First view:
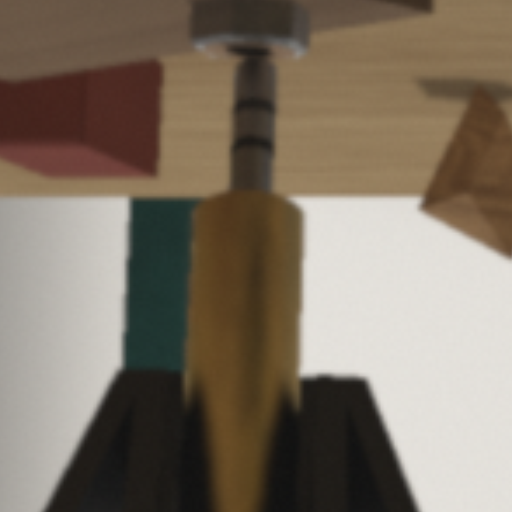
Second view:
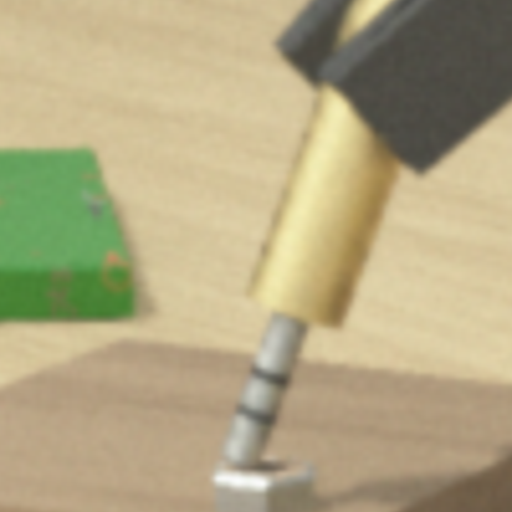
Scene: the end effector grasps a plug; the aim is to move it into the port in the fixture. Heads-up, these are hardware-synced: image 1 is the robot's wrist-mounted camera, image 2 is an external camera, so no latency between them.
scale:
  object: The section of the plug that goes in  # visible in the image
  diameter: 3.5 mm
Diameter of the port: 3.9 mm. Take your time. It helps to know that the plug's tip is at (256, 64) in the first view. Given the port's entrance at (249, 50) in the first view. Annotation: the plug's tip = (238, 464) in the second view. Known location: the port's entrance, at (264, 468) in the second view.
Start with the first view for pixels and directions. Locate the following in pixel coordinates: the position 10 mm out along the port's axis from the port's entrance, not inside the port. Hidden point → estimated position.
(243, 174)
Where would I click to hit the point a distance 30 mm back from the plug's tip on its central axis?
(241, 401)
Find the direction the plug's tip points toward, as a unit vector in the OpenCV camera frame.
[0.03, -0.92, 0.39]
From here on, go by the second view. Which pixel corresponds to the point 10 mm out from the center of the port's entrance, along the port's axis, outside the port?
(264, 353)
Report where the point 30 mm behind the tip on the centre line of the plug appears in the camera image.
(358, 133)
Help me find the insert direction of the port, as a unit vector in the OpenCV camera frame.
[-0.01, 0.96, 0.29]
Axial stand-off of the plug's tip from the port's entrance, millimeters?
0.6 mm
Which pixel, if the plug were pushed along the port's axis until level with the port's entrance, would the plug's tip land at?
(238, 471)
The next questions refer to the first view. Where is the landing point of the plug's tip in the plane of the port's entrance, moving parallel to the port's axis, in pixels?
(256, 57)
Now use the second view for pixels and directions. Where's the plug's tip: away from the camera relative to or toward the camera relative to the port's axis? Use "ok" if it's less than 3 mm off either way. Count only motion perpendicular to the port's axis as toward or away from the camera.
ok
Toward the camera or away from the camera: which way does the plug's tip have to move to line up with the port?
away
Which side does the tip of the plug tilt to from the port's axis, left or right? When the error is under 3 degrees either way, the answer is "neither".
left
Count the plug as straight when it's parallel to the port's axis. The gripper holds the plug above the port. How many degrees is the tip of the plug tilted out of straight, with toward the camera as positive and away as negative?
+5°
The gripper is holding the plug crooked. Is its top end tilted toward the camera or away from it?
away
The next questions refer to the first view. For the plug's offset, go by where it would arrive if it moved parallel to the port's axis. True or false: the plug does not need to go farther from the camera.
True
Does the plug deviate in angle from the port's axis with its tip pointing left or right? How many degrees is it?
0 degrees
